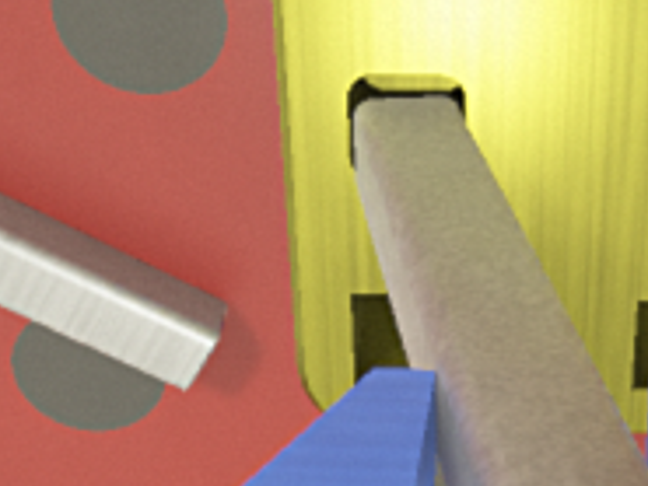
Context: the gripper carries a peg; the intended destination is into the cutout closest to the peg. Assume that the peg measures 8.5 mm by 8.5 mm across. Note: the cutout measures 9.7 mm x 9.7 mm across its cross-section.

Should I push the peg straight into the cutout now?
No. Swing the peg's back end 9° to the left and 8° further from the camera, pivoting on its tip. Shift the peg 0.7 mm nearer to the camera. Then push it straight in.

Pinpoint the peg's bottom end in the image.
[407, 147]

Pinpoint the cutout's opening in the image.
[408, 128]

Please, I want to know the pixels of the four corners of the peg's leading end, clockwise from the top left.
[352, 99], [459, 94], [460, 194], [356, 200]

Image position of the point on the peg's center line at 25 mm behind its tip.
[455, 266]

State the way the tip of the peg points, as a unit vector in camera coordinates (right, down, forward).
[-0.21, -0.43, 0.88]

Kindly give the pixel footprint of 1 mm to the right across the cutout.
12.4

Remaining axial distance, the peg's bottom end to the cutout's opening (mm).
2.0 mm

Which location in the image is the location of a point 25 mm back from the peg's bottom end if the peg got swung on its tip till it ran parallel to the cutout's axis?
[396, 309]

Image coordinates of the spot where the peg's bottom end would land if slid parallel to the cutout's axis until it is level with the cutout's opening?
[408, 136]

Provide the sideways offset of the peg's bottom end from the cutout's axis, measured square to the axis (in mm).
0.7
